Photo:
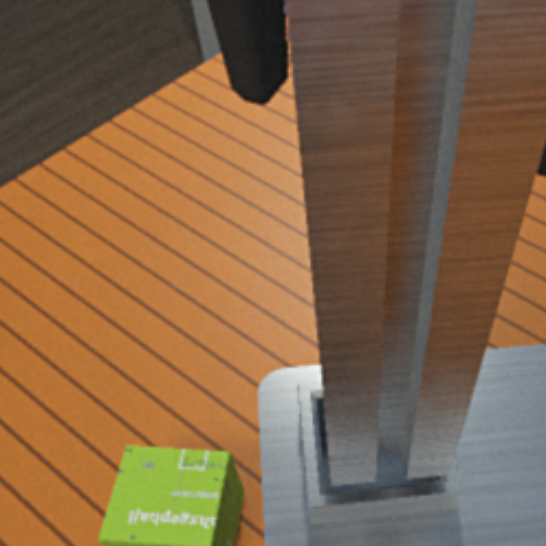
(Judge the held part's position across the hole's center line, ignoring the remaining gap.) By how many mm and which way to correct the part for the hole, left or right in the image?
2 mm left
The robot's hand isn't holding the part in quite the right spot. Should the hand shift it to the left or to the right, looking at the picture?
It should shift it to the left.
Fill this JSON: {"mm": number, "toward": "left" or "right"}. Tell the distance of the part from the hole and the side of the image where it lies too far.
{"mm": 2, "toward": "right"}
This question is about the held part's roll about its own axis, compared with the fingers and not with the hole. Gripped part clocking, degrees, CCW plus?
+29°
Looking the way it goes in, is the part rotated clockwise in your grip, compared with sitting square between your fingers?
No
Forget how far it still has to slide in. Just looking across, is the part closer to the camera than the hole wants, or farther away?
closer
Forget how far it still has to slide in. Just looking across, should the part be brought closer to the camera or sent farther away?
farther away
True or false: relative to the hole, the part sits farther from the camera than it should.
False
